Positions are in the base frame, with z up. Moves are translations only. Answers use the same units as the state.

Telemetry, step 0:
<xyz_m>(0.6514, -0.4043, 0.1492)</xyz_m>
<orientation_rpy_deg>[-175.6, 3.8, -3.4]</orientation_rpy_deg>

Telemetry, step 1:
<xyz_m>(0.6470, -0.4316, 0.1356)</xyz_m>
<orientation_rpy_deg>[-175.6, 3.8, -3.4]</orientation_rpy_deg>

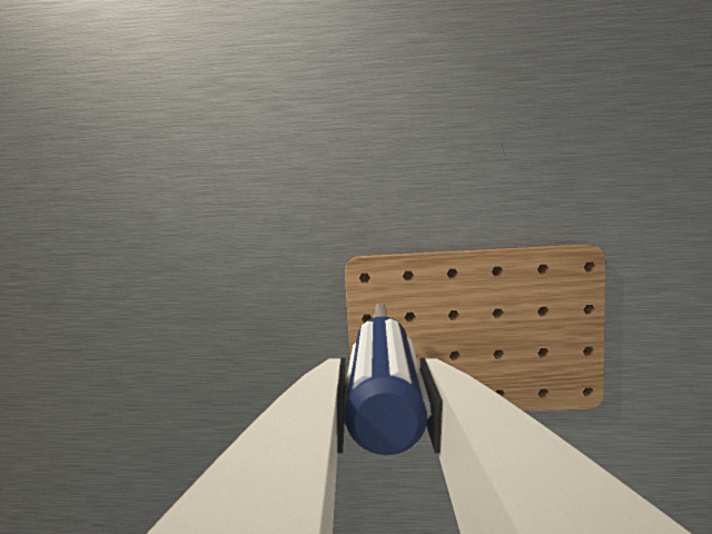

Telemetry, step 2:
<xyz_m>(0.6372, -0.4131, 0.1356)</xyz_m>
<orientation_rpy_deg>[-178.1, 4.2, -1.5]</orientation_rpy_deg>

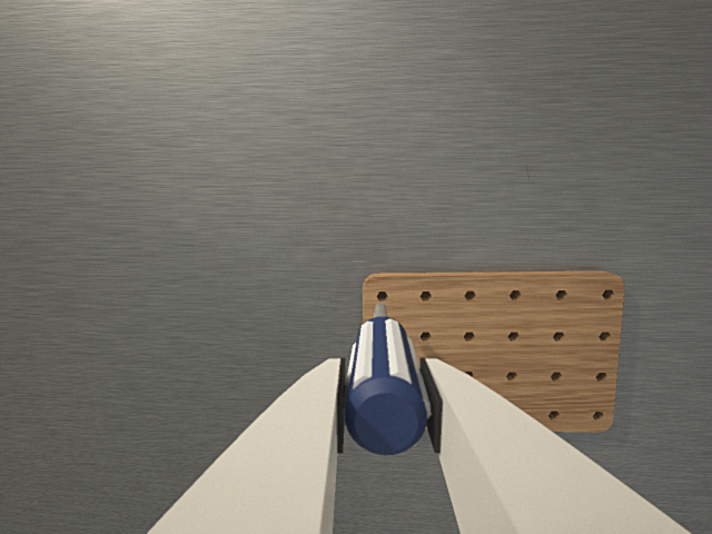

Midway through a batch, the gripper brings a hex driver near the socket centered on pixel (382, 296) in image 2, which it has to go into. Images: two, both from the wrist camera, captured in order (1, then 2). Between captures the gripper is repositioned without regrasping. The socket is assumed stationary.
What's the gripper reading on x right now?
0.6372
